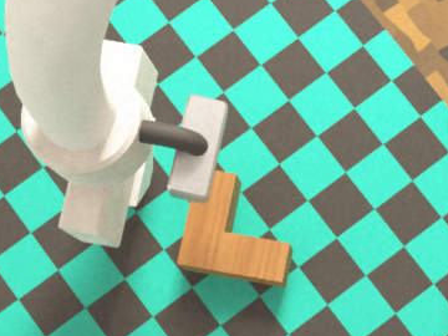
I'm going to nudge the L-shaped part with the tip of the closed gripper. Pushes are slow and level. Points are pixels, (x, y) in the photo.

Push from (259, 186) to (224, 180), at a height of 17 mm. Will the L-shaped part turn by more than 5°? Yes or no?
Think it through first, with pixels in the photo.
In the photo, it goes mostly left.
The center of mass is at (228, 237).
The push's line passes above the center of mass.
Pushing left, above the center of mass, turns it counterclockwise.
Answer: Yes
